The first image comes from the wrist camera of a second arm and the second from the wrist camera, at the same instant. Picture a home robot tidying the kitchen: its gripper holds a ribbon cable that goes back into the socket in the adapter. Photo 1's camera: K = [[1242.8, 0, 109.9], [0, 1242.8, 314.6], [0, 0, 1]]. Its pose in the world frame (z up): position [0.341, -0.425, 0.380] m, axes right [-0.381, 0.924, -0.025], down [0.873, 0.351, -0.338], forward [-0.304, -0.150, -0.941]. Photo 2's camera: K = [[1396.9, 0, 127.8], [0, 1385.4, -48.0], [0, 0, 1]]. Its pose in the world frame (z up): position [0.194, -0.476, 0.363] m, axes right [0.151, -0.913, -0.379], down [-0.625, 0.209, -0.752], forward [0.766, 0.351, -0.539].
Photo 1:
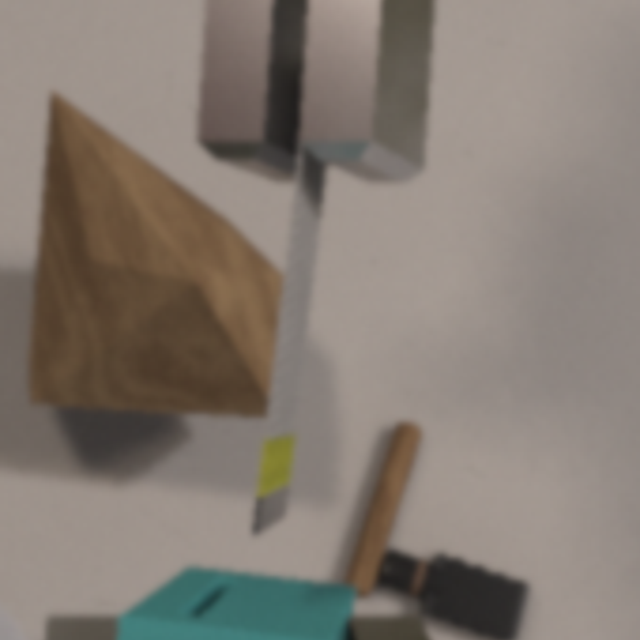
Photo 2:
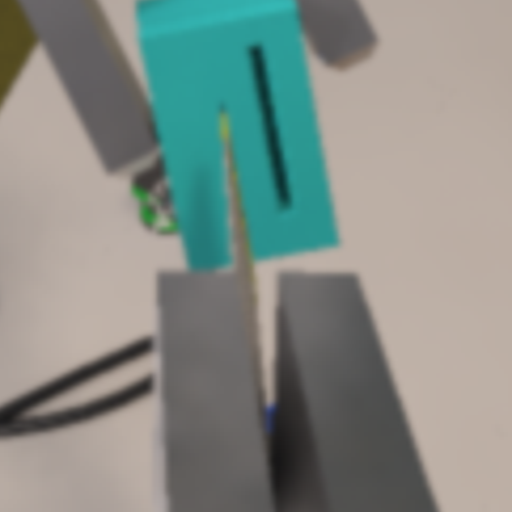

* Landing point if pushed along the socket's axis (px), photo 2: (232, 156)
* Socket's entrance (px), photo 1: (210, 595)
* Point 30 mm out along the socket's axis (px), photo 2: (301, 241)
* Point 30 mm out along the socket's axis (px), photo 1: (229, 326)
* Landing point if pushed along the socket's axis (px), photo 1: (265, 598)
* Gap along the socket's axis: 8 mm
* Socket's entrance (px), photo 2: (272, 131)
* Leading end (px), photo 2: (237, 183)
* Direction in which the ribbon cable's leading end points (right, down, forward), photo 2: [0.04, -0.30, 0.95]

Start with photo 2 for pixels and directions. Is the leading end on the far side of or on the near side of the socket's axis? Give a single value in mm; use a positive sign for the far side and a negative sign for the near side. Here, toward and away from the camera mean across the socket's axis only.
+2

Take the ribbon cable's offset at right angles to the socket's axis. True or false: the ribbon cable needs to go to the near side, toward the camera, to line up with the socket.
True

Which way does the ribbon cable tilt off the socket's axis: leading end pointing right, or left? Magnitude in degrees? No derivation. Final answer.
Right, 3°
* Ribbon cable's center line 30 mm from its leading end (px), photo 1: (302, 259)
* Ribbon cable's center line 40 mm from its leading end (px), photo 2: (253, 368)

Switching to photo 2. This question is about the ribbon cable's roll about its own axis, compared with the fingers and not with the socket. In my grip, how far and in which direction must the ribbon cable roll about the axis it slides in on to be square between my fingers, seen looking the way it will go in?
11° clockwise

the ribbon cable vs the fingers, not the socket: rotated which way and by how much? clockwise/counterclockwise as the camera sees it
counterclockwise, 11°
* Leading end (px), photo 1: (270, 524)
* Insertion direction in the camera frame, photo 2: [-0.01, -0.28, 0.96]

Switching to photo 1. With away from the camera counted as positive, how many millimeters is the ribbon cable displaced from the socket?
2 mm

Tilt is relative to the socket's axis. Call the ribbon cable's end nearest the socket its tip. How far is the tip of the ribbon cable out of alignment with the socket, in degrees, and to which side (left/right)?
3 degrees, left

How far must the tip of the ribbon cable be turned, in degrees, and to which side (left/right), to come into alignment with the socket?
3 degrees, right
